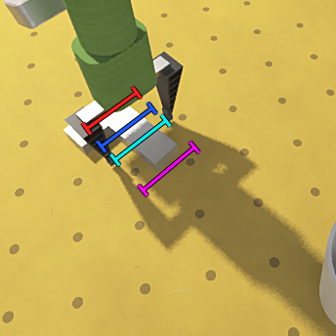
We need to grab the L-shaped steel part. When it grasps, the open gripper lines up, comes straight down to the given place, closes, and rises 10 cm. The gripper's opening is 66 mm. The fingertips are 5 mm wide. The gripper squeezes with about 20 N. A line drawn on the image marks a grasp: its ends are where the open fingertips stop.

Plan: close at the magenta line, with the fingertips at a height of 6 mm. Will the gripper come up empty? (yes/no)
yes
